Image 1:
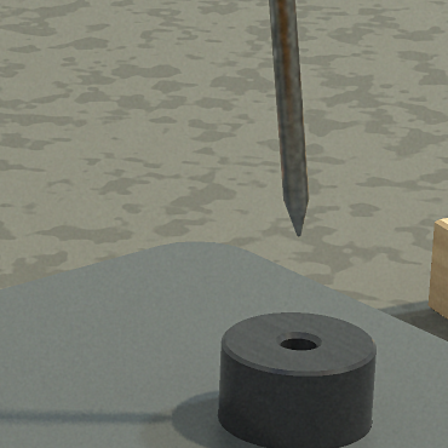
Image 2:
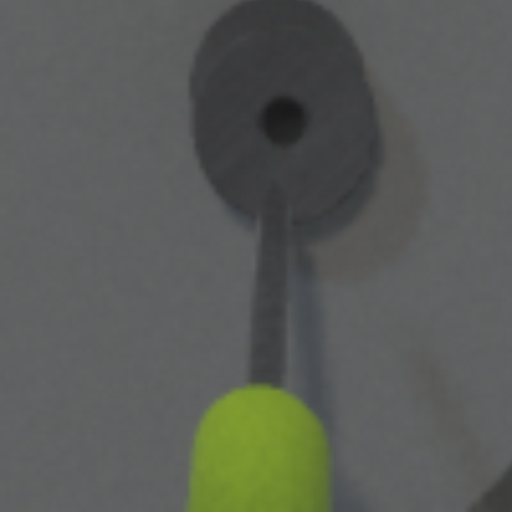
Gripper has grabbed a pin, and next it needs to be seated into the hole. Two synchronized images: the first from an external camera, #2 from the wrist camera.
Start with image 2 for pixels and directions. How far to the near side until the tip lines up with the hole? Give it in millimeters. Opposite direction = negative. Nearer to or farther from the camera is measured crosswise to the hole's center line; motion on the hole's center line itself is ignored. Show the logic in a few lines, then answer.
Image 2: tip at (275, 184), hole at (284, 125)
Image 1: tip at (299, 235), hole at (298, 341)
Let g be the gap along the axis, d the offset away from image 2's camera, and s the offset to the right in image 2
s ≈ -1.6 mm
In image 2 it looks 4.1 mm out along the axis: 0.33 g + 0.94 d + 0.01 s = 4.1
In image 1 it looks 11.3 mm out along the axis: 0.92 g - 0.07 d - 0.39 s = 11.3
Solving: g = 11.6 mm, d = 0.3 mm
Answer: 0.3

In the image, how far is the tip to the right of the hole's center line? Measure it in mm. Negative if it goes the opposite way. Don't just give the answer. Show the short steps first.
Tip at (275, 184), hole at (284, 125)
Gap along the axis ≈ 11.7 mm
Pushed straight in, it lands at (268, 132)
Its miss has a component of 17.6 px left
Scale that way ≈ 11.06 px/mm
Offset = 17.6 / 11.06 = 1.6 mm
Answer: -1.6

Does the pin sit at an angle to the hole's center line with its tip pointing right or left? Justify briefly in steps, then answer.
Tip at (275, 184)
30 mm back along its center line: (264, 410)
If it were straight, that would be at (301, 356)
The difference has a component of 44.7 px left
At about 14.28 px/mm, that's 44.7 / 14.28 = 3.1 mm
Its back end leans asin(3.1 / 30) = 6° that way, so its tip points right
Answer: right

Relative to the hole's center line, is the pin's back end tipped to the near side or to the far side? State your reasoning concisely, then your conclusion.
If it were straight, the pin would be seen about 20° from end-on
It's seen about 27° from end-on
Its back end leans 27 - 20 = 7° to the far side, so its tip points to the near side
Answer: far side
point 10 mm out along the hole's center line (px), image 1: (303, 256)
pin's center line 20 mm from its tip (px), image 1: (285, 54)
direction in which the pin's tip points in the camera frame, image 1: [0.12, 0.95, 0.30]
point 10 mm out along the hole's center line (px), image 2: (292, 169)
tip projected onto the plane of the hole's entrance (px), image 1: (293, 335)

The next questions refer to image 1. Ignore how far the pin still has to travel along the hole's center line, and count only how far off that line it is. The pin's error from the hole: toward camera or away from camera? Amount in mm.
Away from camera, 1.5 mm.

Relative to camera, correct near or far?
Near
